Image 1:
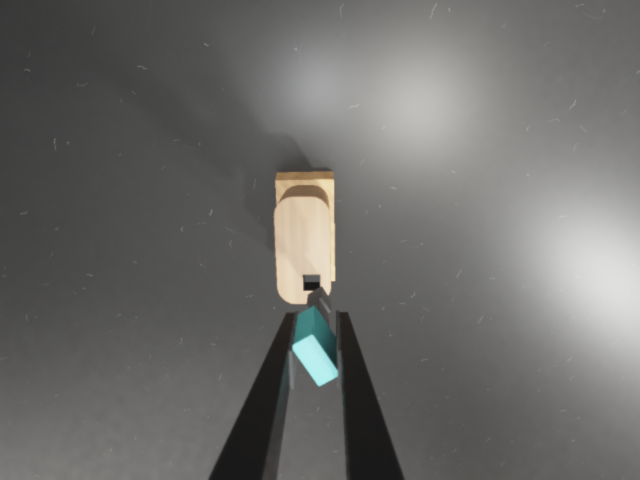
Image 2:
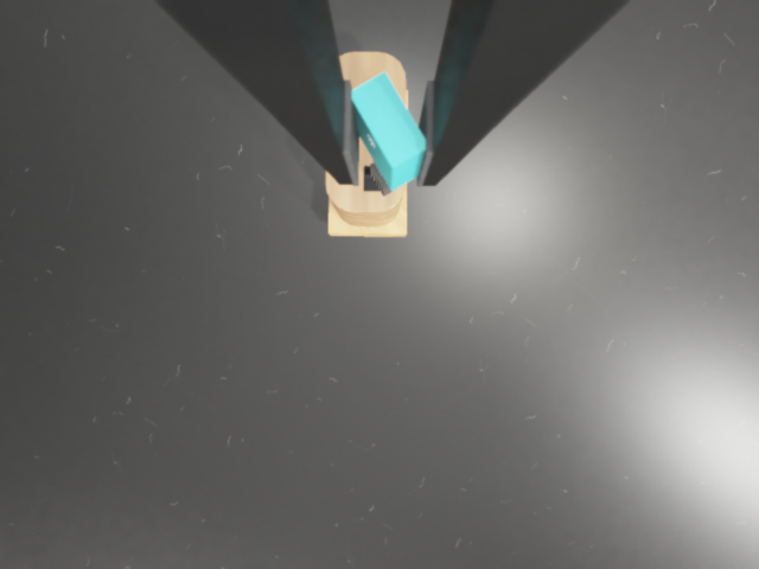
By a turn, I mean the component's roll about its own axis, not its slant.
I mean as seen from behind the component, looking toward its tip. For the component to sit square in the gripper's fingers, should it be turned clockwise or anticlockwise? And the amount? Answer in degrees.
31° clockwise
